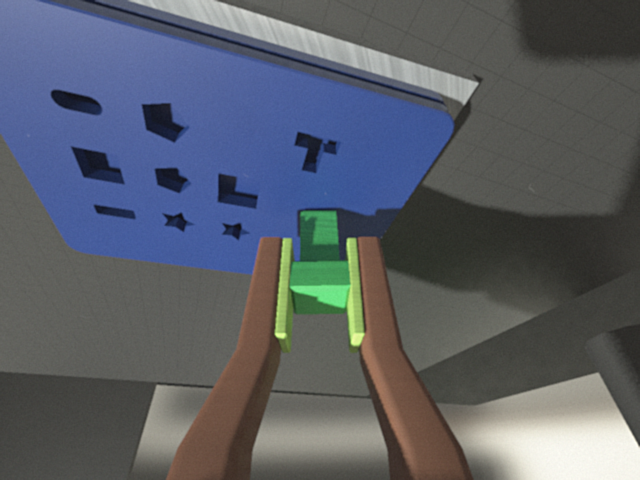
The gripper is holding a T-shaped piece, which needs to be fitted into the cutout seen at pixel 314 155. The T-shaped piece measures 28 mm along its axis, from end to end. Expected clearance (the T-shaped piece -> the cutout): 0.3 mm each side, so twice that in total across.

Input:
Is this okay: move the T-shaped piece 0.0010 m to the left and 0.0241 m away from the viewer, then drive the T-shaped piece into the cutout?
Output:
Not yet. That move goes the wrong way. Roll the T-shaped piece 16° clockwise, as seen from its back end. Move the T-shaped piece 0.0010 m to the left and 0.0241 m toward the viewer. Then push it straight in.
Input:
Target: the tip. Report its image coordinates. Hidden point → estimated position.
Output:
(318, 223)
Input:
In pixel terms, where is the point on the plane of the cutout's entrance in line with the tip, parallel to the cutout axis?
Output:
(318, 218)
